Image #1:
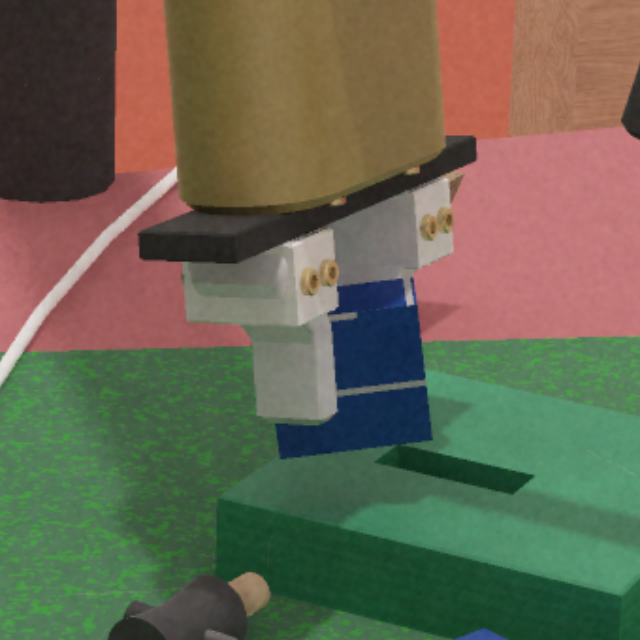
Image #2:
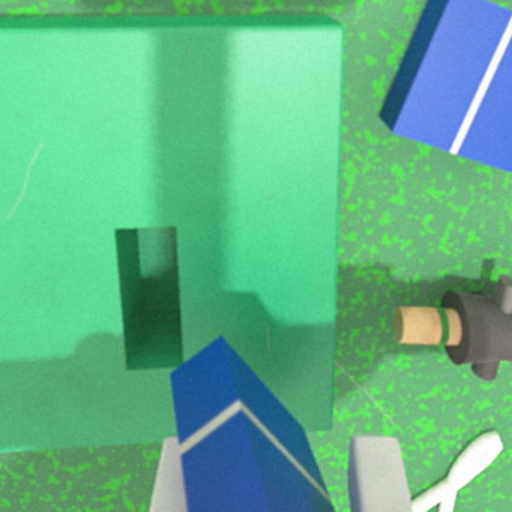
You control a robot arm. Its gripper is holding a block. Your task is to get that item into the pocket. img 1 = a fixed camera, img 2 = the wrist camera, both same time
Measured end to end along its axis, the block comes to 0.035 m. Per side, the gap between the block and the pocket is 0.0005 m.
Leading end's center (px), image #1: [355, 435]
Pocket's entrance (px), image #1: [454, 469]
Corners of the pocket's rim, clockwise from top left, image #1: [373, 462], [398, 444], [535, 475], [512, 494]
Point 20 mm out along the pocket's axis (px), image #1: [458, 384]
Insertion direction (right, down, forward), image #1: [-0.06, 0.95, 0.32]
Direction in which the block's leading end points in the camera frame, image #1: [0.07, 0.86, 0.51]
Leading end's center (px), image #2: [241, 402]
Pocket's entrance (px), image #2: [150, 300]
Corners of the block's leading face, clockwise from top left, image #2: [169, 373], [221, 334], [303, 427], [259, 462]
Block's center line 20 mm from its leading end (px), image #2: [270, 509]
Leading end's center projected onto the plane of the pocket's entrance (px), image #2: [241, 357]
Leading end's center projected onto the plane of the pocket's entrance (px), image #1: [353, 483]
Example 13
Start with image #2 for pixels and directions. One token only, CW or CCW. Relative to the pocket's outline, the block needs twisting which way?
CW
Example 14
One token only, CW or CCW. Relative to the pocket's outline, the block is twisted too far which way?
CCW
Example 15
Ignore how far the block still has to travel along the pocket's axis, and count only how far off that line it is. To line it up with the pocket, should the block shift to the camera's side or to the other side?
the camera's side
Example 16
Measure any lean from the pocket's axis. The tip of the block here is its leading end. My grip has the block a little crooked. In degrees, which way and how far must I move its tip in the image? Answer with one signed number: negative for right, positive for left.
-14.0°
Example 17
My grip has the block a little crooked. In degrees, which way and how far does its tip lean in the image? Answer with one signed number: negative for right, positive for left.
14.0°
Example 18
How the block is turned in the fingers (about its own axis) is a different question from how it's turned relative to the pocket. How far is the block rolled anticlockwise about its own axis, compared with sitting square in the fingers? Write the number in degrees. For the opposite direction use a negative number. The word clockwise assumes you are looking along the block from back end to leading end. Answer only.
30.3
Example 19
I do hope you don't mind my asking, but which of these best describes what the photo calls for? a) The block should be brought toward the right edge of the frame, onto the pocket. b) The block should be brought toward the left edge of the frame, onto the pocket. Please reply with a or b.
b
